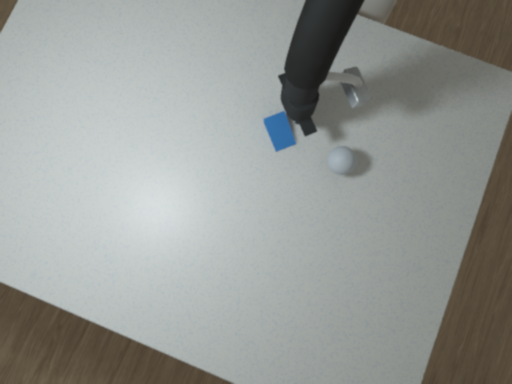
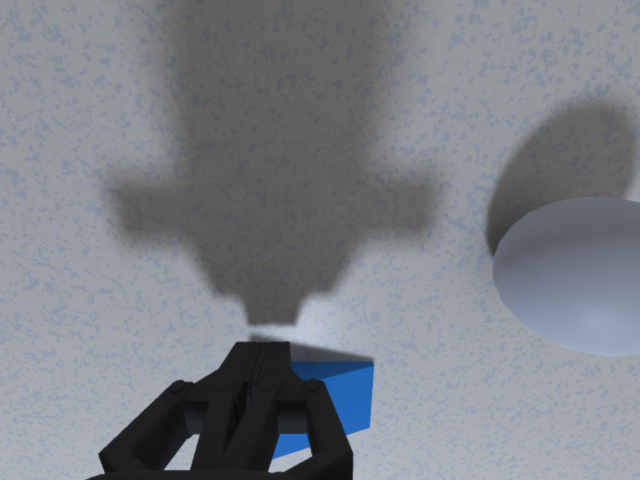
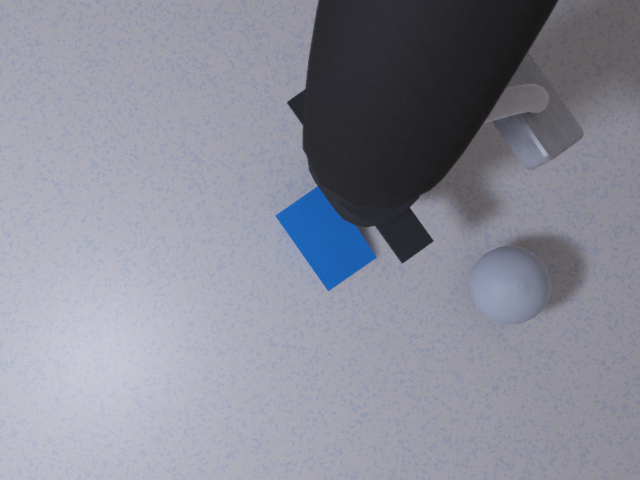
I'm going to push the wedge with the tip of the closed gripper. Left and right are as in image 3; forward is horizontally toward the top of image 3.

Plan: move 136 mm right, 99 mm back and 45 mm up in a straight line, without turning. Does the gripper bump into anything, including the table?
Yes
